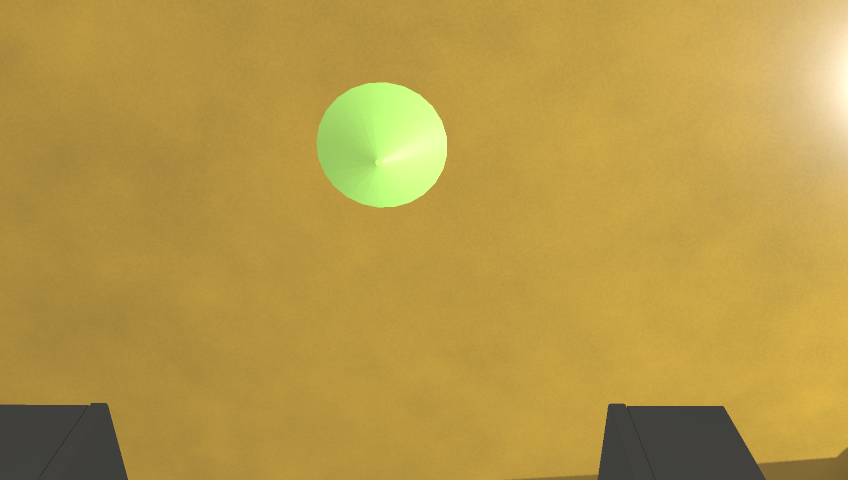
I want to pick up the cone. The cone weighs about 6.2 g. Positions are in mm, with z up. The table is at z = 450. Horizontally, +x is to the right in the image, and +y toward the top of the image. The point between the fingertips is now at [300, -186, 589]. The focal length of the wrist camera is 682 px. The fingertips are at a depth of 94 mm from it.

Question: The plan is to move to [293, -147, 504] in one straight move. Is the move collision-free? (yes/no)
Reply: yes

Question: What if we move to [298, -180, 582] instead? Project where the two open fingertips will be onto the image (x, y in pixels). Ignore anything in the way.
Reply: [126, 401] and [580, 401]

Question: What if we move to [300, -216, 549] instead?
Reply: [230, 432] and [540, 433]

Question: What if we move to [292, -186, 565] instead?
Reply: [136, 364] and [519, 364]

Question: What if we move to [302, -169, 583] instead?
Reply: [136, 340] and [617, 340]

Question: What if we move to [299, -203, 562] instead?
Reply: [193, 427] and [548, 428]

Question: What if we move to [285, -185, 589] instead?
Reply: [14, 461] and [485, 462]
